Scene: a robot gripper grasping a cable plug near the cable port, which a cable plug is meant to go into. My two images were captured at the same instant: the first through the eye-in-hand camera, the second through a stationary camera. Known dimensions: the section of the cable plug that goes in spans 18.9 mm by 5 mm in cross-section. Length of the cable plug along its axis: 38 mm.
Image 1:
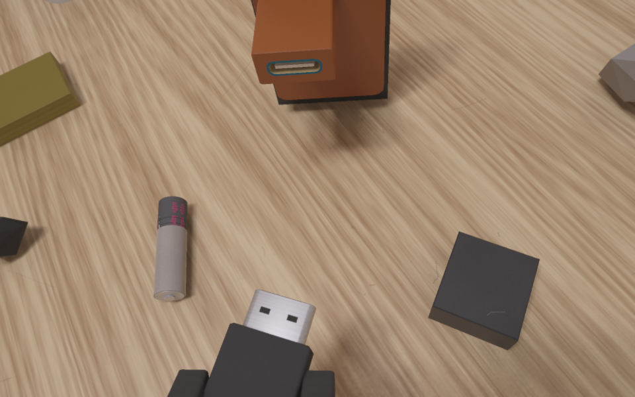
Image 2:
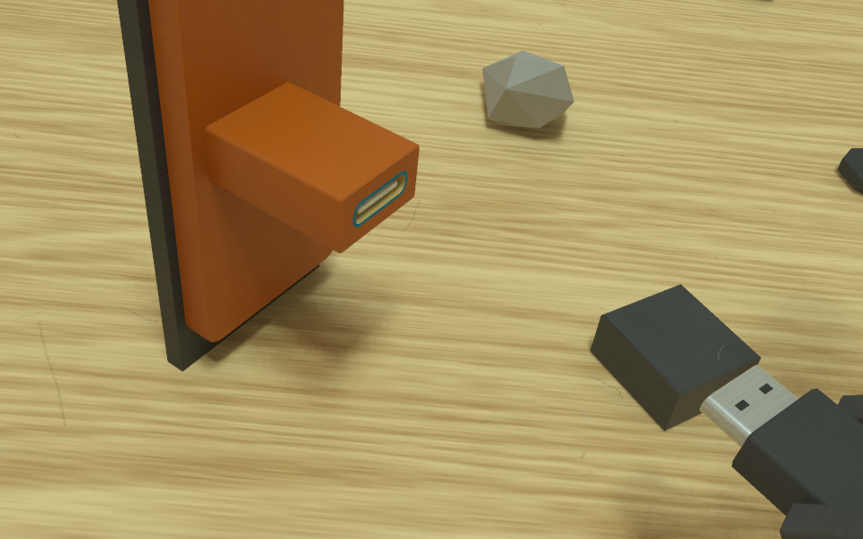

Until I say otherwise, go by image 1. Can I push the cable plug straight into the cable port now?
No. Swing the cable plug's back end 16° to the right and 6° nearer to the camera, pivoting on its tip. Turn it 2° anticlockwise, as seen from its back end. Shift the cable plug 0.0014 m to the left and 0.0027 m nearer to the camera. Then slide it straight in.
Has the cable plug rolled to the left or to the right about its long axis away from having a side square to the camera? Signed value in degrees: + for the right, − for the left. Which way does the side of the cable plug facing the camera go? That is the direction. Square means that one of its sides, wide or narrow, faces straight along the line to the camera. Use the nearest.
-12
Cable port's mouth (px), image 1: (294, 67)
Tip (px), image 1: (285, 298)
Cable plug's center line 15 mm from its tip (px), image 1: (268, 349)
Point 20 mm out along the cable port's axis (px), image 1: (292, 107)
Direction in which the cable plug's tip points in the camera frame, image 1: [0.30, -0.87, 0.40]
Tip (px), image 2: (728, 386)
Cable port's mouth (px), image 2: (381, 198)
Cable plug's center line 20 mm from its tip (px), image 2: (808, 455)
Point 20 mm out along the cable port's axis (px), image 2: (449, 234)
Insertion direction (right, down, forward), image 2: [-0.82, -0.44, 0.37]
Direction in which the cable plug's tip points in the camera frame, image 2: [-0.62, -0.60, 0.51]
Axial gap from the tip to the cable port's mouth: 0.0899 m
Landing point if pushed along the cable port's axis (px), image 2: (382, 206)
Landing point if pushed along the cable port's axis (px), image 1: (297, 72)
